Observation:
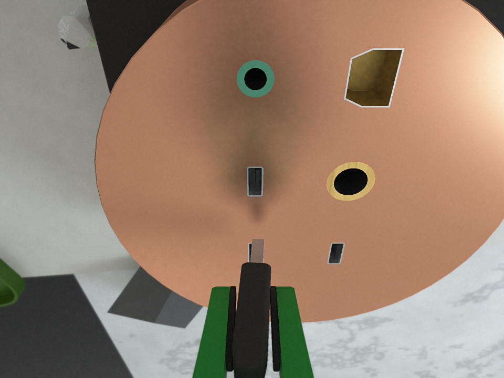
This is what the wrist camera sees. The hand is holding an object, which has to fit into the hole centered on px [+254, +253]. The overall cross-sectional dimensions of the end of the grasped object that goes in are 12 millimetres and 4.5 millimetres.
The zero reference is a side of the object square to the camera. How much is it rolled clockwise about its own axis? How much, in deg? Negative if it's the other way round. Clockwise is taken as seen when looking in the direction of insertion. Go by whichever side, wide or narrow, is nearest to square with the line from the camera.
-2
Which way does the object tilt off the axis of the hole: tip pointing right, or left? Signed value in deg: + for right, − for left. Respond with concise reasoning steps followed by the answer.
Tip at x=258, y=249
30 mm back along its center line: x=252, y=322
If it were straight, that would be at x=259, y=320
The difference has a component of 6.7 px left
At about 3.2 px/mm, that's 6.7 / 3.2 = 2.1 mm
Its rear end leans asin(2.1 / 30) = 4° that way, so its tip points right
So: 4
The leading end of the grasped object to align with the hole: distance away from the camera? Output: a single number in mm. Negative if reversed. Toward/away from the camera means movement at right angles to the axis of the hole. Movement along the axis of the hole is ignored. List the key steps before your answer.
Tip at x=258, y=249, hole at x=254, y=253
Gap along the axis ≈ 11.3 mm
Pushed straight in, it lands at x=257, y=228
Its miss has a component of 24.8 px closer to the camera
Scale that way ≈ 1.69 px/mm
Offset = 24.8 / 1.69 = 14.7 mm
So: 14.7
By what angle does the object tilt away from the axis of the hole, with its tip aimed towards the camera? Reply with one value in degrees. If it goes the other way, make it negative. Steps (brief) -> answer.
If it were straight, the object would be seen about 47° from end-on
It's seen about 49° from end-on
Its rear end leans 49 - 47 = 2° farther from the camera, so its tip points closer to the camera
So: 2
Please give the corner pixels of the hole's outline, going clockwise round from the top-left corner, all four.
x=249, y=243, x=260, y=243, x=260, y=263, x=249, y=263
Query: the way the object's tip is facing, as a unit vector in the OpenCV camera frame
[0.07, -0.63, 0.77]
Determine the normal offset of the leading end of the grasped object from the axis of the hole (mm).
14.7 mm
